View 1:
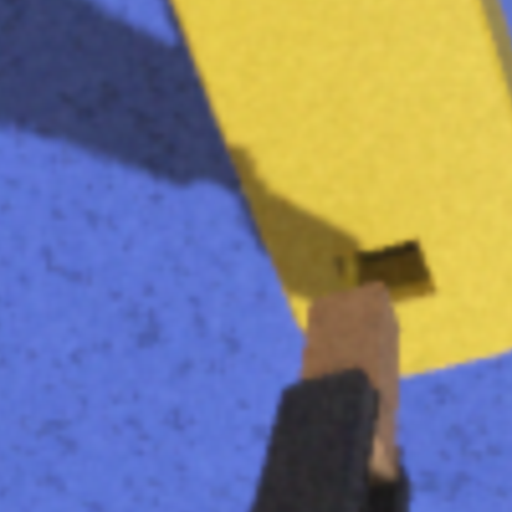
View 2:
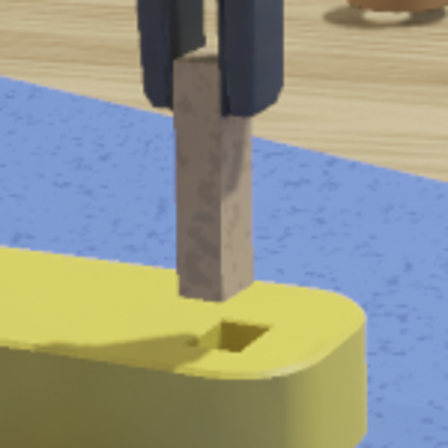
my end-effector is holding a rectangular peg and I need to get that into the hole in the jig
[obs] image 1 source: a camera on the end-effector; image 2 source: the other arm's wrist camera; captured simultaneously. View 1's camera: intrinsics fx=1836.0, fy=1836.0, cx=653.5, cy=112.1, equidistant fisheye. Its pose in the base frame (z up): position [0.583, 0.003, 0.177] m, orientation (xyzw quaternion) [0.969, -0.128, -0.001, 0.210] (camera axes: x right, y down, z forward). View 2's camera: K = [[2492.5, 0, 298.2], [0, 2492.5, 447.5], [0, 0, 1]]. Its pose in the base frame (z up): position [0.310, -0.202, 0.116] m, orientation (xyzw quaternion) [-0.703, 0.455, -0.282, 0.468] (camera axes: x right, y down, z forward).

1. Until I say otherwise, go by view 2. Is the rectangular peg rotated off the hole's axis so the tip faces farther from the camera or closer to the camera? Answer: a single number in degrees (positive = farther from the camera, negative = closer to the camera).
-3
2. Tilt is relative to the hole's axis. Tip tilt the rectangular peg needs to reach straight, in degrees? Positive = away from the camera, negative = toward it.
+3°
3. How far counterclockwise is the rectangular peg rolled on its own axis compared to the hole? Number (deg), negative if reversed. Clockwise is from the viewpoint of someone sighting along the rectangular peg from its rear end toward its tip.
0
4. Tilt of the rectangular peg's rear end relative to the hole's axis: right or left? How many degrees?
right, 2°
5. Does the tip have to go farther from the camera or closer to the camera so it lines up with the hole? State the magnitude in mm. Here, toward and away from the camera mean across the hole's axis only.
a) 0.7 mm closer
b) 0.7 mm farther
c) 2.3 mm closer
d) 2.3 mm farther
d
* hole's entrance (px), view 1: (385, 277)
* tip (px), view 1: (355, 313)
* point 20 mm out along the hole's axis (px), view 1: (369, 383)
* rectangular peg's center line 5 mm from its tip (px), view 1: (353, 339)
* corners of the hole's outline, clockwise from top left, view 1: (335, 260), (416, 240), (435, 294), (355, 313)
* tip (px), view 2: (215, 290)
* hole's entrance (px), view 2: (229, 334)
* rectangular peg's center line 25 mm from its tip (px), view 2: (212, 67)
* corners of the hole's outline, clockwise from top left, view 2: (186, 344), (221, 318), (272, 325), (237, 351)
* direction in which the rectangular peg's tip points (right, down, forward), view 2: [0.00, 0.93, 0.36]
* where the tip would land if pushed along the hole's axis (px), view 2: (218, 342)
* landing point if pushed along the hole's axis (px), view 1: (360, 283)
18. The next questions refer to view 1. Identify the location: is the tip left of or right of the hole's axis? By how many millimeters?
left, 2.4 mm
